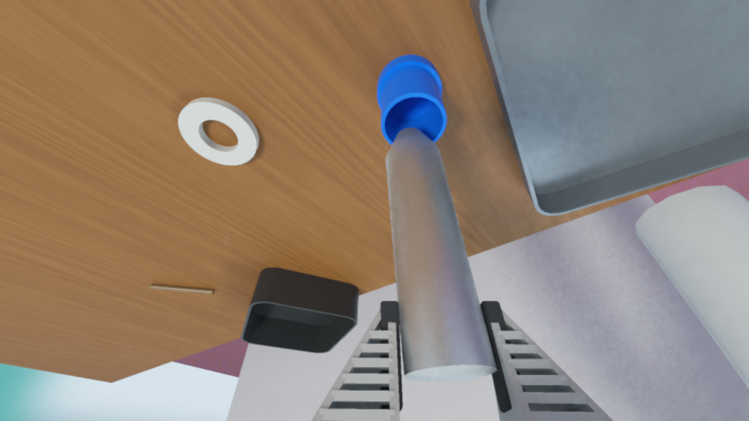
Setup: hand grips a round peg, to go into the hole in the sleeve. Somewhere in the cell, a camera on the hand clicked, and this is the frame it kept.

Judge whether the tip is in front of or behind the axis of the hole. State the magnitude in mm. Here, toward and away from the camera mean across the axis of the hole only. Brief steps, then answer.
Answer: Tip at (409, 138), hole at (413, 124)
Gap along the axis ≈ 0.7 mm
Pushed straight in, it lands at (409, 137)
Its miss has a component of 12.3 px away from the viewer
Scale that way ≈ 1.79 px/mm
Offset = 12.3 / 1.79 = 6.9 mm
So: Behind, 6.9 mm
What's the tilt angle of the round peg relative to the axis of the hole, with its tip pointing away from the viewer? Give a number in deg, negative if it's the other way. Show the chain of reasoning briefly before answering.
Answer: If it were straight, the round peg would be seen about 34° from end-on
It's seen about 39° from end-on
Its rear end leans 39 - 34 = 5° away from the viewer, so its tip points toward the viewer
So: -5
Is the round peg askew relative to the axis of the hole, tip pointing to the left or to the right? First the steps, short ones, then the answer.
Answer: Tip at (409, 138)
50 mm back along its center line: (423, 221)
If it were straight, that would be at (418, 215)
The difference has a component of 4.3 px to the right
At about 2.66 px/mm, that's 4.3 / 2.66 = 1.6 mm
Its rear end leans asin(1.6 / 50) = 2° that way, so its tip points to the left
So: Left
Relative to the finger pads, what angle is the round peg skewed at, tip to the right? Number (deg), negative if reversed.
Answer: -3
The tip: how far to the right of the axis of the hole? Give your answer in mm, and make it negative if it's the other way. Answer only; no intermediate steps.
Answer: -2.8
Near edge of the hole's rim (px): (410, 97)
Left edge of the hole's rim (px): (385, 129)
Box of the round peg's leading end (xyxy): [395, 127, 422, 149]
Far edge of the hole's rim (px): (416, 148)
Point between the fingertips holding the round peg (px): (438, 305)
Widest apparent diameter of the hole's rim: 59 px
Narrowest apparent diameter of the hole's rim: 51 px
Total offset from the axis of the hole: 7.4 mm
